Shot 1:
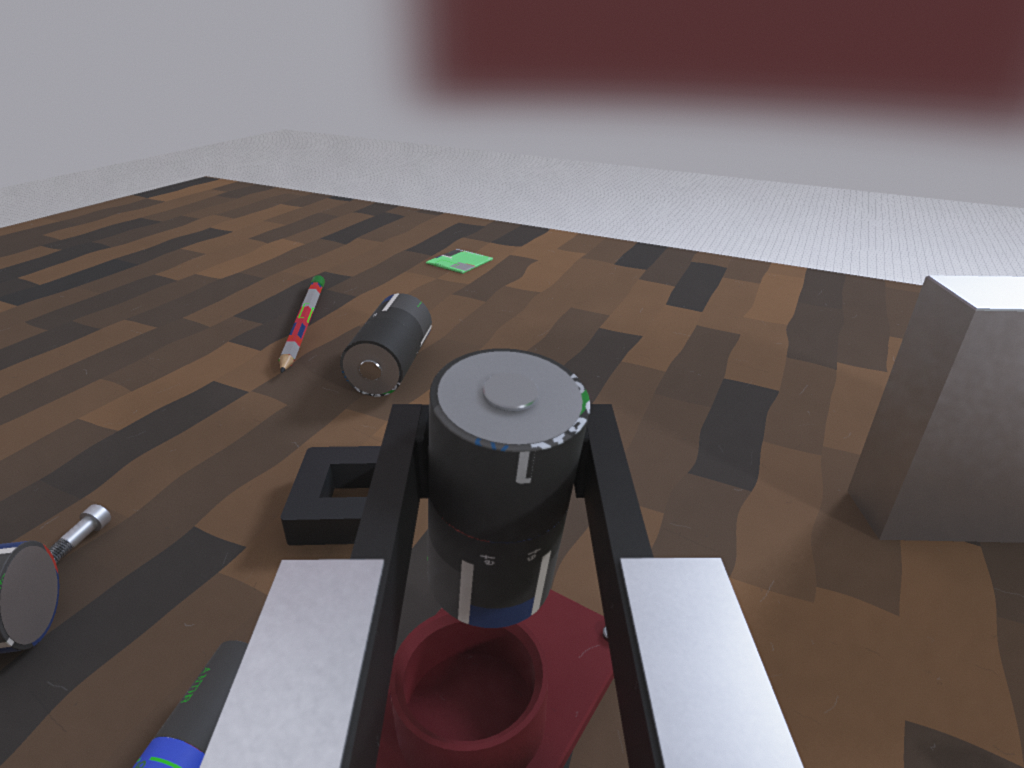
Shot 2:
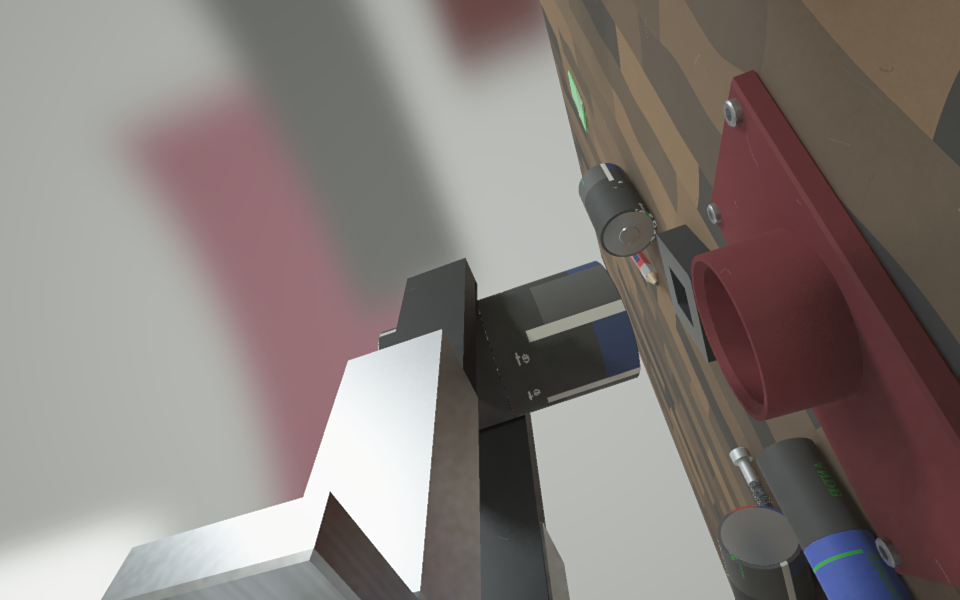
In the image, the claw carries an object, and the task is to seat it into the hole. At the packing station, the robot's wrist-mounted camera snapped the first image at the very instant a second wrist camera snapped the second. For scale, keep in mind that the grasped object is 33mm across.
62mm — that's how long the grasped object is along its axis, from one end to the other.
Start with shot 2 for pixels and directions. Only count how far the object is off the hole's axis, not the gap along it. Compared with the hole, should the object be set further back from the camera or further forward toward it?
Further forward
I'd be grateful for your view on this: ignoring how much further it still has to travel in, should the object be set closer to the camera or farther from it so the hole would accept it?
closer
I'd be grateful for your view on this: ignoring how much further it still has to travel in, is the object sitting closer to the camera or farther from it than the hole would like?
farther
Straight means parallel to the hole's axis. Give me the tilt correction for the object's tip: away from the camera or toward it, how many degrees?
Toward the camera, 9°
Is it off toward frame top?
Yes
